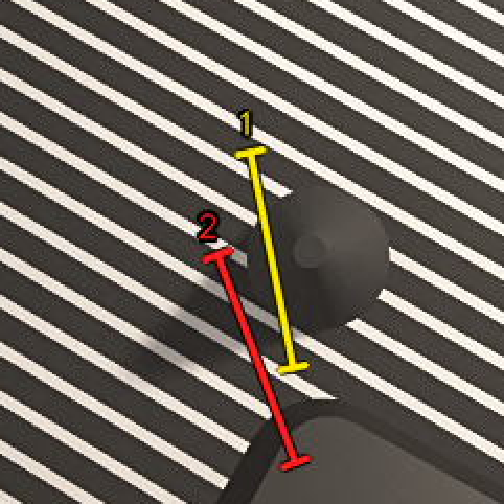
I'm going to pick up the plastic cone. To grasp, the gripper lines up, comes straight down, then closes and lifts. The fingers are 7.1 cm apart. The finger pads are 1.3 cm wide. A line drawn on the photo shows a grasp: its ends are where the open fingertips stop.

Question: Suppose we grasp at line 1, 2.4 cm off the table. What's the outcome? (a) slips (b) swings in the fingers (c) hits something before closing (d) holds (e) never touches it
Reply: a
